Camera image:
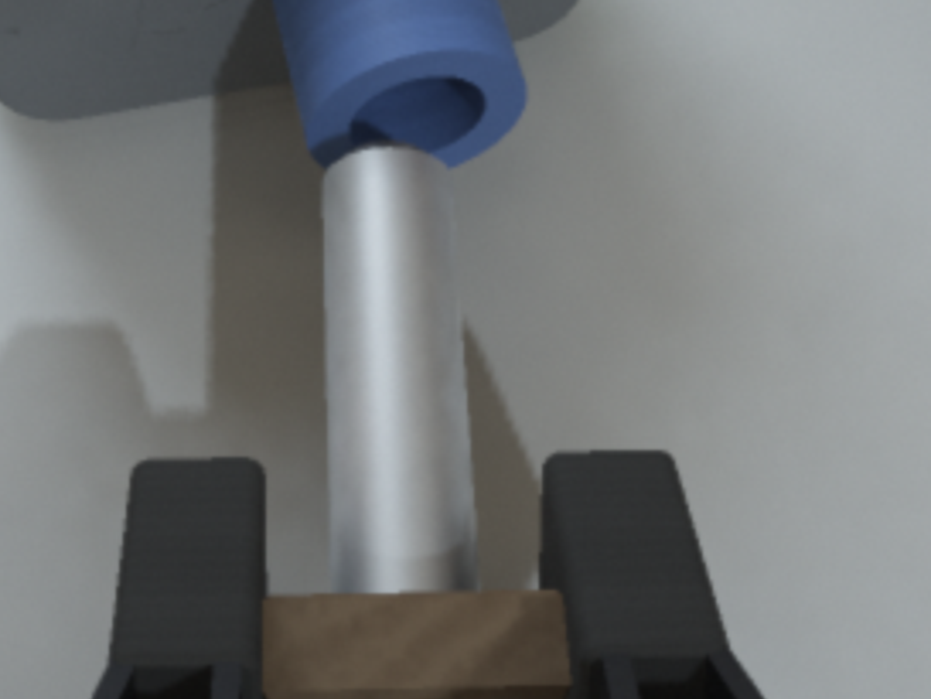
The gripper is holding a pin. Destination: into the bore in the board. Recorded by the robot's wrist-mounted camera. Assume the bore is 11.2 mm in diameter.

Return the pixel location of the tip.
(386, 163)
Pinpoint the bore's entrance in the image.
(417, 118)
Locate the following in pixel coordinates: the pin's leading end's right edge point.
(427, 158)
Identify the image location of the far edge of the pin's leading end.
(392, 184)
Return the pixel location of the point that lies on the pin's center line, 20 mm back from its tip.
(397, 407)
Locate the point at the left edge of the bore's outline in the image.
(349, 137)
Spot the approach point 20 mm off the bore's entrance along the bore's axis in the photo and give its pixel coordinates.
(483, 349)
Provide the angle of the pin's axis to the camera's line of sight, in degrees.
58
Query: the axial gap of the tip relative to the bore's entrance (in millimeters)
2.7
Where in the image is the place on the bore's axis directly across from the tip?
(426, 147)
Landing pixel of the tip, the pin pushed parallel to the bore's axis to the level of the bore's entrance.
(378, 134)
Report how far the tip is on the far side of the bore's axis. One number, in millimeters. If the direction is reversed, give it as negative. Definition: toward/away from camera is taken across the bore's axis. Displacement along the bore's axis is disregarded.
0.7
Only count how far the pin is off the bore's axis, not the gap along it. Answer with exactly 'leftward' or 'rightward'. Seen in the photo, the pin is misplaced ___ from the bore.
leftward
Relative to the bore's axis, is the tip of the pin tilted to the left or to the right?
Right
